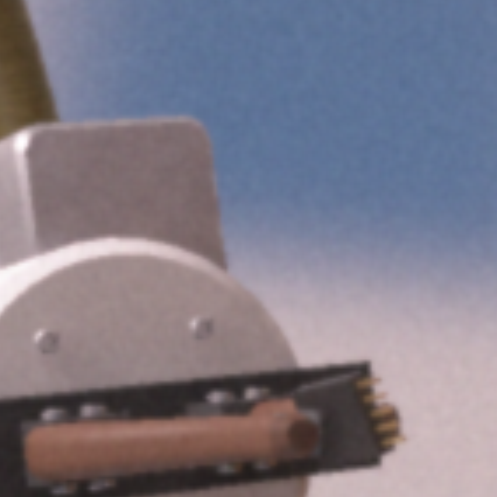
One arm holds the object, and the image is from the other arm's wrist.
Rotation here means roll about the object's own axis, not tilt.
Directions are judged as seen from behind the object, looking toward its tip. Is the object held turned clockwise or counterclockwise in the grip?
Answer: Clockwise
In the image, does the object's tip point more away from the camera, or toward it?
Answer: Toward
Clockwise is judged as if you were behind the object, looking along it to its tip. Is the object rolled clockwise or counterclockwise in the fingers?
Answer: Clockwise
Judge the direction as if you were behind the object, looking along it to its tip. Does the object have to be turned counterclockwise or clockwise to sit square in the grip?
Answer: Counterclockwise
